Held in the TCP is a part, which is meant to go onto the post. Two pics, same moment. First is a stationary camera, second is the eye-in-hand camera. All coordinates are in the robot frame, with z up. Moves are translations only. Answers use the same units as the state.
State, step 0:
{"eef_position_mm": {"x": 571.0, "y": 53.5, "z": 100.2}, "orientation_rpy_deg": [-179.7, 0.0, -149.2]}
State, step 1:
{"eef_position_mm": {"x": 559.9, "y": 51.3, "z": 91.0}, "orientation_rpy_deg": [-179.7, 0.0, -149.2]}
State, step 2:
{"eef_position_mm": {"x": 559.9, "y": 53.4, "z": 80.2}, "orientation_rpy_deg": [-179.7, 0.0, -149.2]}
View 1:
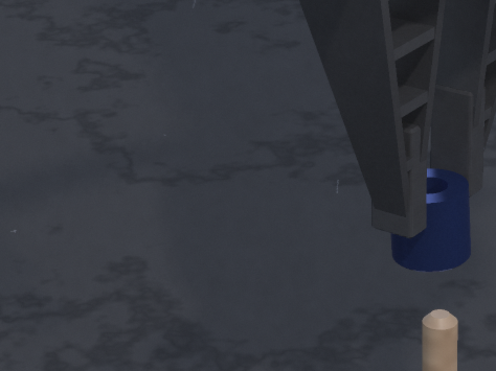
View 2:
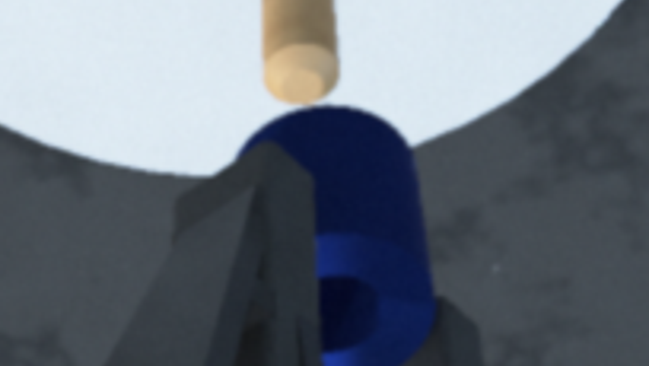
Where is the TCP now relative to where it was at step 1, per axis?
{"x": 0.0, "y": 2.1, "z": -10.8}

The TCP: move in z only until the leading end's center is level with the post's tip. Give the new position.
{"x": 559.9, "y": 53.4, "z": 68.8}

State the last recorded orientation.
[-179.7, 0.0, -149.2]
